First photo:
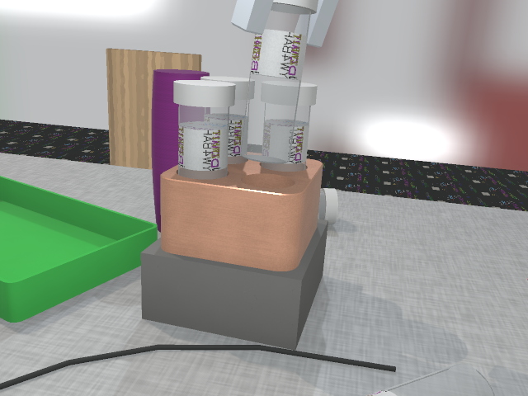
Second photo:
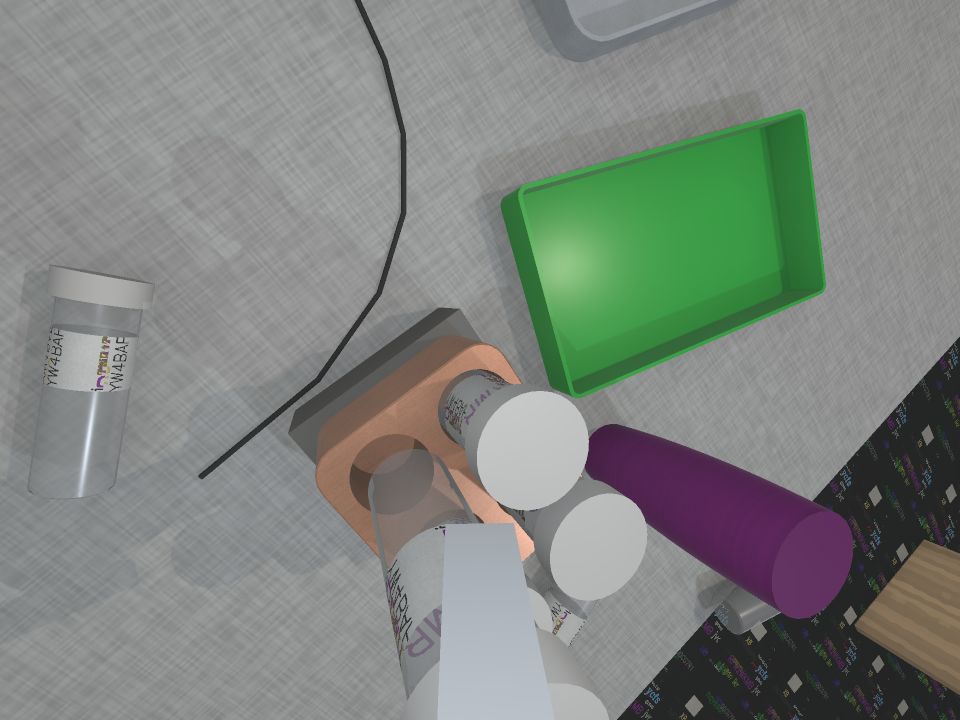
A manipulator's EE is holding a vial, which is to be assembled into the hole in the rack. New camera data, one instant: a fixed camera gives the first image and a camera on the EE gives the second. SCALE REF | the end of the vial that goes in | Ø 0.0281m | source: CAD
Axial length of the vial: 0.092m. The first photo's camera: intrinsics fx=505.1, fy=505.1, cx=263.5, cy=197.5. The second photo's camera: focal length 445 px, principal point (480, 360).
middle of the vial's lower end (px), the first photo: (264, 159)
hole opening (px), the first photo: (267, 180)
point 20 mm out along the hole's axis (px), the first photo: (270, 145)
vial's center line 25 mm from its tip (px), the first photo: (270, 114)
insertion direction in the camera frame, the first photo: [-0.06, 0.95, 0.30]
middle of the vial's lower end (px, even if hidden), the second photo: (409, 485)
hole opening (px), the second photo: (393, 474)
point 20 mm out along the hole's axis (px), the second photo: (401, 497)
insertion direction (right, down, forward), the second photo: [-0.32, -0.13, 0.94]
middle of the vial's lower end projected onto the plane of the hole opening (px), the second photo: (404, 473)
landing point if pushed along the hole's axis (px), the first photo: (263, 178)
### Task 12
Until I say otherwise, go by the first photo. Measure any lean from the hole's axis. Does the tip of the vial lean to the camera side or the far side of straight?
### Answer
It leans to the camera side, by 5°.
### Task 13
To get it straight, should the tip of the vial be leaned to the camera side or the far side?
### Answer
Lean it 5° to the far side.
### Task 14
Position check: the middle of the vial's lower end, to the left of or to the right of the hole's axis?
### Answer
left
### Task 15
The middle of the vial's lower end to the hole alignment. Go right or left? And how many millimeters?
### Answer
right, 2.7 mm
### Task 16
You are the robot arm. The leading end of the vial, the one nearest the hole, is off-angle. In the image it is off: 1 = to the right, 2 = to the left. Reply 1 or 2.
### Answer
2
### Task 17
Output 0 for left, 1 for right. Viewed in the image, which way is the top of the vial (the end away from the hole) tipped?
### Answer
1
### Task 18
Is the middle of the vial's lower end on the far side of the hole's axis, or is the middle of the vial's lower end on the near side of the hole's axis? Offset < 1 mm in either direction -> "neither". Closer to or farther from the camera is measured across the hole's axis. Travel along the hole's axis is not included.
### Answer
far side
